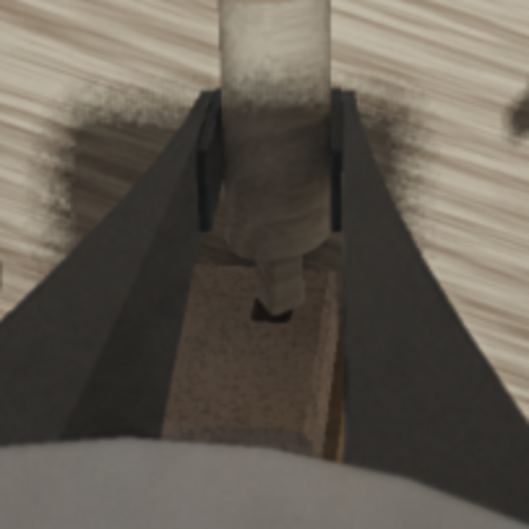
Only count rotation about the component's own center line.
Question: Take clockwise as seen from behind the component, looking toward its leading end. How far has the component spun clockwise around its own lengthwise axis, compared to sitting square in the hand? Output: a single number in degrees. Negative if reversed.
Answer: -31
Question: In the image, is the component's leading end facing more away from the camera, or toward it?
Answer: Away
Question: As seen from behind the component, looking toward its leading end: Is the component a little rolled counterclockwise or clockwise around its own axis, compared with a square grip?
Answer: Counterclockwise
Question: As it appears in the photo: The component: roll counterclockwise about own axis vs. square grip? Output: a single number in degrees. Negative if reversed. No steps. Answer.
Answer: 31
